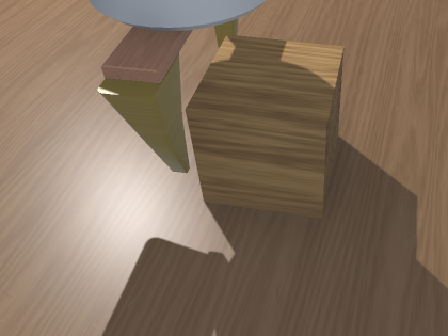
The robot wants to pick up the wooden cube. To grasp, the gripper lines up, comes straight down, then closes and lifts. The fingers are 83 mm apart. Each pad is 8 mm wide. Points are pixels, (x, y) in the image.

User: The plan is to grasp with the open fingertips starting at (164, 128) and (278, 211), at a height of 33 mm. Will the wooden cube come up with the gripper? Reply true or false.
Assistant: false
